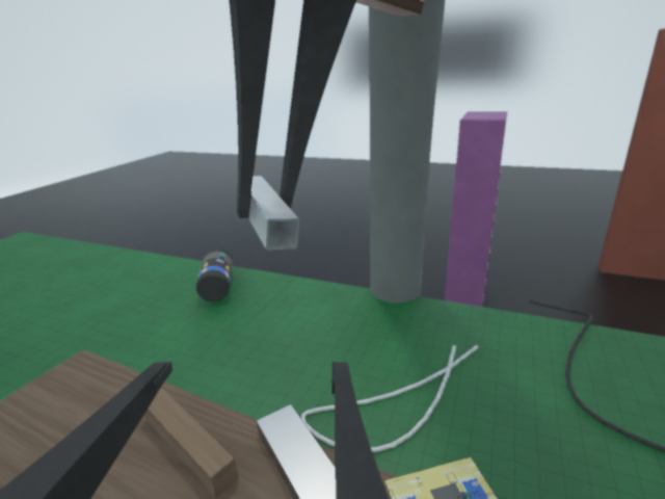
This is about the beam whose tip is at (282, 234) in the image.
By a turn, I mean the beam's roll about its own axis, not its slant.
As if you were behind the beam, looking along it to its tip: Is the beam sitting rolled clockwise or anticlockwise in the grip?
clockwise

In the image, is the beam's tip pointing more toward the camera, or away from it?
toward
